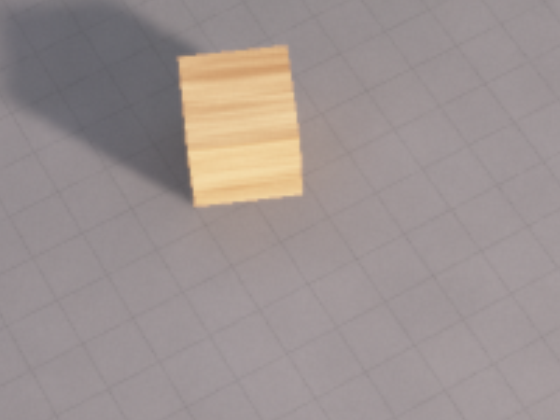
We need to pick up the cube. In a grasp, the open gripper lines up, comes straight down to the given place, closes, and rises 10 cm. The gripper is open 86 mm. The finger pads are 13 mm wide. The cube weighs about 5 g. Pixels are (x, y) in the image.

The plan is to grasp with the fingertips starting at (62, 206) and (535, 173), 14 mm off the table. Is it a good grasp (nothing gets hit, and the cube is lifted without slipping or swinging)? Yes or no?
No
